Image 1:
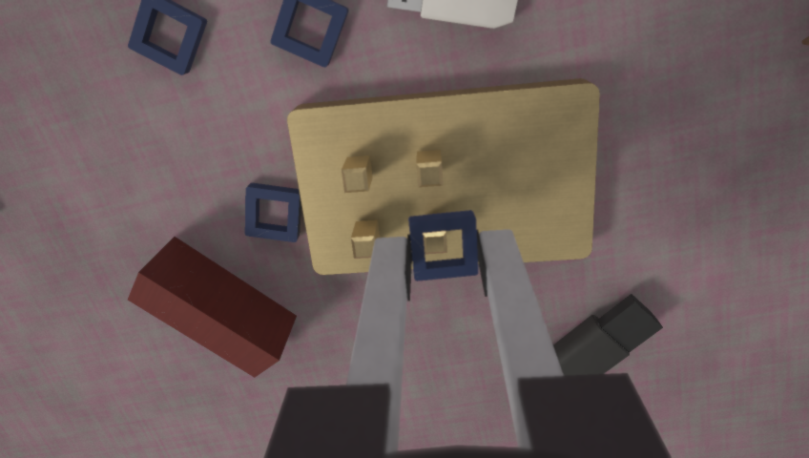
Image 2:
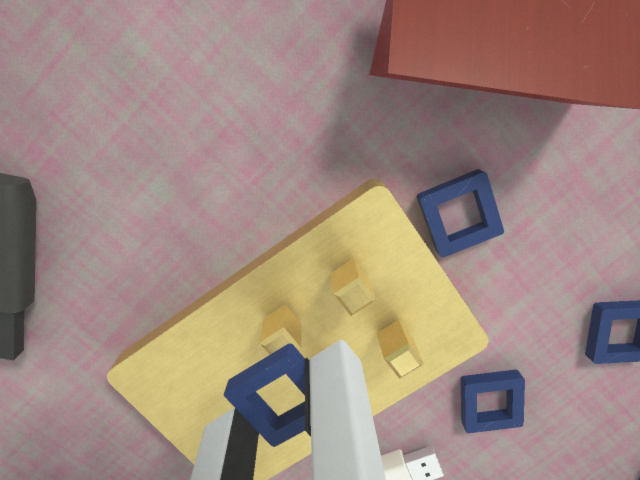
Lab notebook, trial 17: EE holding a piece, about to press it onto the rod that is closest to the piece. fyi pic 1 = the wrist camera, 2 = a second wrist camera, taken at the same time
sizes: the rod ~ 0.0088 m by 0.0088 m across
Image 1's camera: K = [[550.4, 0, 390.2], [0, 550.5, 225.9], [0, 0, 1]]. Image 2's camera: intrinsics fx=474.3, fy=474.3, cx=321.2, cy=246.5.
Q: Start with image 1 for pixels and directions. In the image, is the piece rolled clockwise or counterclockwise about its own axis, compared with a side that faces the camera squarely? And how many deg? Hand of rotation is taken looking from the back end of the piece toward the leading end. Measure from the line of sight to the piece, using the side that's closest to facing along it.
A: 10 deg clockwise

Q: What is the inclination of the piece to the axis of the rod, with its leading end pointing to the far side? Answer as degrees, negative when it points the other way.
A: 0

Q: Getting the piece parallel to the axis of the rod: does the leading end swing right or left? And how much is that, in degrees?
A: 5 deg right

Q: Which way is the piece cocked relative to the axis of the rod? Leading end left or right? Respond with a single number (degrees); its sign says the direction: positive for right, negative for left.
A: -5

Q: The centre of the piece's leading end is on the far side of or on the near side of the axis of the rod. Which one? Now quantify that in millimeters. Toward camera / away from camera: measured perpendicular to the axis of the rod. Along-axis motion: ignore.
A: 5.8 mm to the near side

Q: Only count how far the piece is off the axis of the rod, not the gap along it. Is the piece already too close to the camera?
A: Yes

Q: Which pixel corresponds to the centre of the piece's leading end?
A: [442, 242]

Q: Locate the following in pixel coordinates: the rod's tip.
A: [435, 244]

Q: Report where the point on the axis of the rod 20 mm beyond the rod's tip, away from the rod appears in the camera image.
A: [435, 270]

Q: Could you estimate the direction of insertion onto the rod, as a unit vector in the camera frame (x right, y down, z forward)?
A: [0.06, -0.40, 0.91]

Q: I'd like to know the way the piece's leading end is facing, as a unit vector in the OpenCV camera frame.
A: [-0.02, -0.40, 0.92]

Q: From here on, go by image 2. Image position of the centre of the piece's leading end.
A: [282, 389]

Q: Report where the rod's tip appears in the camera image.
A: [280, 347]

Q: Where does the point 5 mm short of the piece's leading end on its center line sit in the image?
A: [280, 401]

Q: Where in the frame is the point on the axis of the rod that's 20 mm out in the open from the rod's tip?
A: [276, 390]

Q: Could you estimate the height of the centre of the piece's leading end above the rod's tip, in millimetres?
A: 10.8

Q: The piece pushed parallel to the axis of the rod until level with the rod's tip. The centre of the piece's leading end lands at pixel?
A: [284, 366]

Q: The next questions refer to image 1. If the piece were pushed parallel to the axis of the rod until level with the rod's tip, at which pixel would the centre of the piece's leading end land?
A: [441, 229]

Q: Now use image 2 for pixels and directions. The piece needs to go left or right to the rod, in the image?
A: Left
